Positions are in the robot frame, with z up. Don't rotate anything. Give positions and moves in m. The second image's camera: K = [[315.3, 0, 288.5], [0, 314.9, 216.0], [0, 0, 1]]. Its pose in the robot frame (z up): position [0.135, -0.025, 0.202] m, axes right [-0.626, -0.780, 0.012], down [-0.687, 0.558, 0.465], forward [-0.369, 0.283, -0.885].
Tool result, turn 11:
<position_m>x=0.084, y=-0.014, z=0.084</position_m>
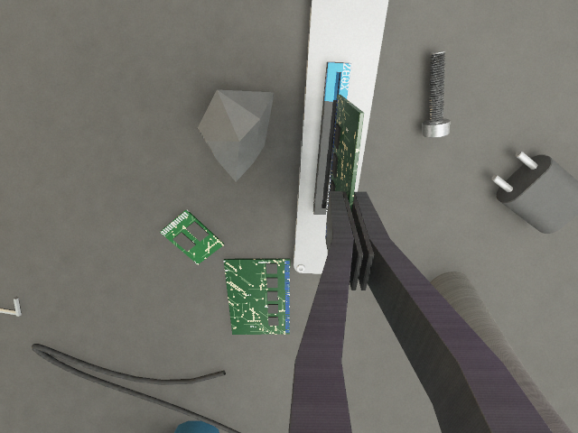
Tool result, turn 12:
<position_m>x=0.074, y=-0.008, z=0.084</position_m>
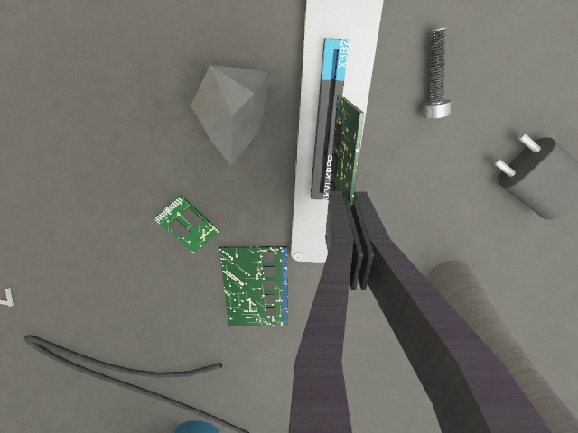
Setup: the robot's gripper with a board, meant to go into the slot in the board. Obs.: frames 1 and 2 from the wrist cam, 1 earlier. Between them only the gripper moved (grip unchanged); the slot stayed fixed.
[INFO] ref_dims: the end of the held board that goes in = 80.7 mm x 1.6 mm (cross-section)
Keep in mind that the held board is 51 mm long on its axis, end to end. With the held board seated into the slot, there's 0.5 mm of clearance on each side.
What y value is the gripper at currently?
-0.008 m
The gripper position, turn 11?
x=0.084, y=-0.014, z=0.084
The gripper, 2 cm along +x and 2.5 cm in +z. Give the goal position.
x=0.094, y=-0.008, z=0.109
